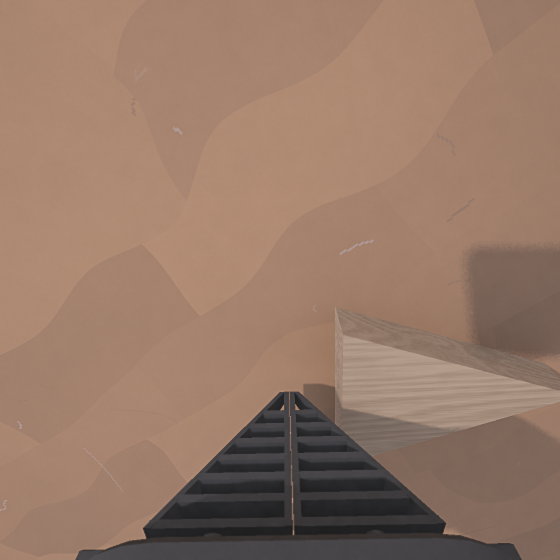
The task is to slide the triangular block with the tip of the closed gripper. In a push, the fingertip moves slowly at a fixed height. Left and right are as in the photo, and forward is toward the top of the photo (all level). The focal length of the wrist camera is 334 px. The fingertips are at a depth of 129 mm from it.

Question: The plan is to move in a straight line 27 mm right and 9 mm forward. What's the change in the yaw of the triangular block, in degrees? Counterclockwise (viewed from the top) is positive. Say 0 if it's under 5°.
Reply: -7

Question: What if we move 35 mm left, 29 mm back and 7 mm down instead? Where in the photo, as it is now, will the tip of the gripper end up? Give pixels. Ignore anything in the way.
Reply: (209, 435)
